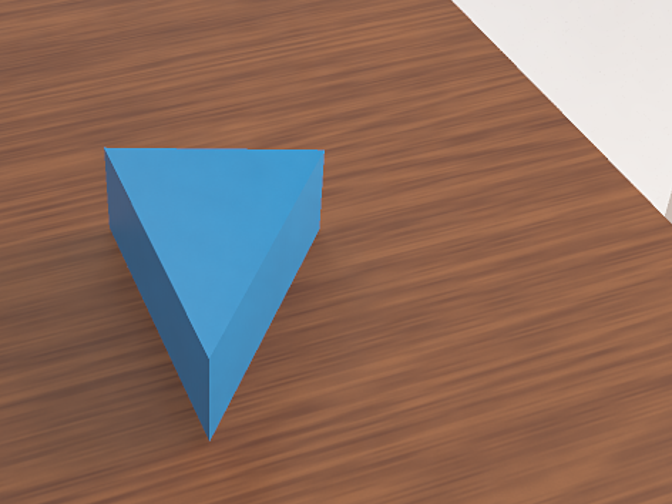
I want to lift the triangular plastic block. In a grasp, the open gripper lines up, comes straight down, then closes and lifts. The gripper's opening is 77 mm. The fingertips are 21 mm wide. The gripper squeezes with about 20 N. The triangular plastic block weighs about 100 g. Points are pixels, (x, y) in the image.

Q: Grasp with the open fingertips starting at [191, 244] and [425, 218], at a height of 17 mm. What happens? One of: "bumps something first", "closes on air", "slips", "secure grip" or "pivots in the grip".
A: bumps something first
